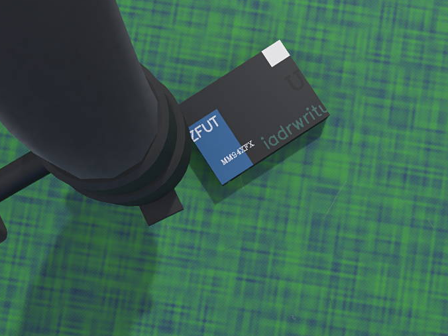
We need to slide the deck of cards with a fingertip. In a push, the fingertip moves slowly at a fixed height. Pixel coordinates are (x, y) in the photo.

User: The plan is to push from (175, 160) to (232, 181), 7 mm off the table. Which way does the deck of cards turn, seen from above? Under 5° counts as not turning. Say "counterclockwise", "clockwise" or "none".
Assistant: counterclockwise
